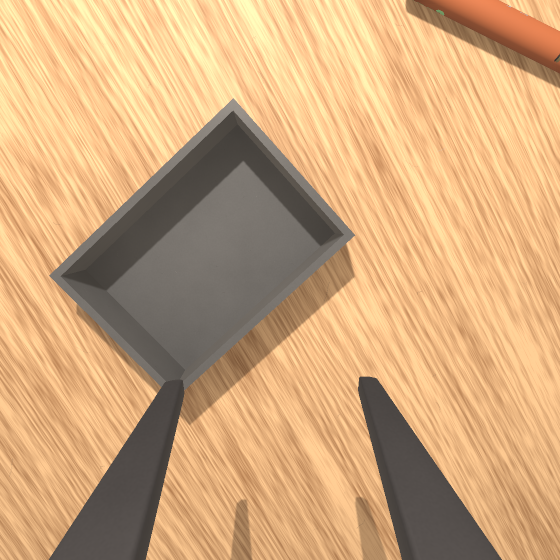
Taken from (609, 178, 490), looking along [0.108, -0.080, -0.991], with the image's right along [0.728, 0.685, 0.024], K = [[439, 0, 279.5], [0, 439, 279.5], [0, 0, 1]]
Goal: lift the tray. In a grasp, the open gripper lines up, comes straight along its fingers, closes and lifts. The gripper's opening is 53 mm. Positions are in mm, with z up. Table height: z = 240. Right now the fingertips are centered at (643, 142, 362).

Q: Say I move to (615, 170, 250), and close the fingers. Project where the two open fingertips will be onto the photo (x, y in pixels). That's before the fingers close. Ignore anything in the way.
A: (217, 239) and (315, 238)

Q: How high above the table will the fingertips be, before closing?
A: 10 mm

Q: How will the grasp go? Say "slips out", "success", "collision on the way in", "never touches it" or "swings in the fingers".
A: collision on the way in

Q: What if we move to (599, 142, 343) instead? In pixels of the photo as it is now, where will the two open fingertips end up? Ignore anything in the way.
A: (96, 280) and (255, 278)

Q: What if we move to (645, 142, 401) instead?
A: (153, 459) and (399, 453)

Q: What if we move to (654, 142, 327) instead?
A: (221, 370) and (359, 368)

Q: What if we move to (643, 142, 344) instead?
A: (192, 368) and (347, 366)

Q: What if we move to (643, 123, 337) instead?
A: (160, 400) and (306, 397)

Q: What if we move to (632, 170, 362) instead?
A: (218, 297) and (397, 294)

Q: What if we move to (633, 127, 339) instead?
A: (146, 375) and (295, 372)

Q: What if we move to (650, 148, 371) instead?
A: (208, 401) and (395, 397)
